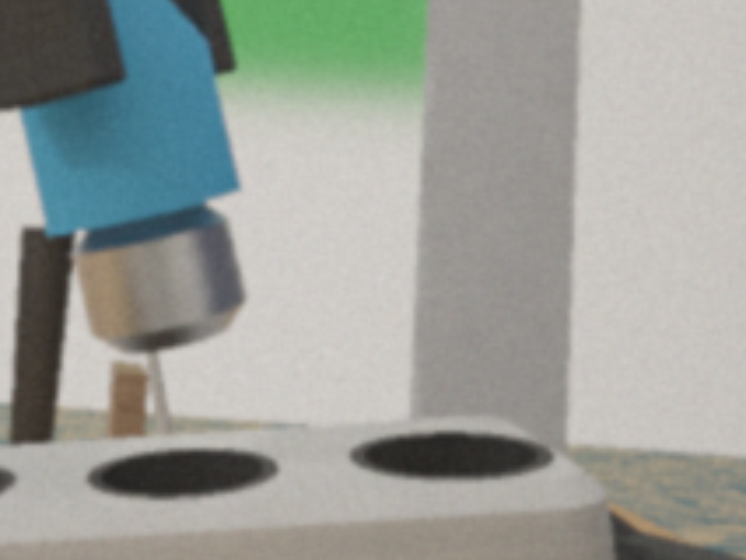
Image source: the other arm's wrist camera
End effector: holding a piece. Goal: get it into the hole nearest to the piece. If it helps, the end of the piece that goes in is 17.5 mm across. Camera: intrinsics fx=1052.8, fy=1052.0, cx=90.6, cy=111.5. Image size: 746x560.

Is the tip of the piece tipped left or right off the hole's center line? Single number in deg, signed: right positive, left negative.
+9
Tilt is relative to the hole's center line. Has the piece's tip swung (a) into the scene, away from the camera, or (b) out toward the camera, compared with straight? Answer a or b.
a
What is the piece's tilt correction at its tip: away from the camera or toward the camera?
The tip needs 2° toward the camera.
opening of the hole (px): (181, 471)
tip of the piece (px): (174, 338)
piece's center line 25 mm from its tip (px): (121, 113)
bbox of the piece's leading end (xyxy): [119, 323, 229, 354]
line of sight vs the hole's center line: 76 deg
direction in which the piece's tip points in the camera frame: [0.23, 0.97, -0.05]
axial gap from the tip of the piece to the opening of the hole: 14.6 mm
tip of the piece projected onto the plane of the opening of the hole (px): (185, 476)
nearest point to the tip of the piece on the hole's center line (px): (170, 336)
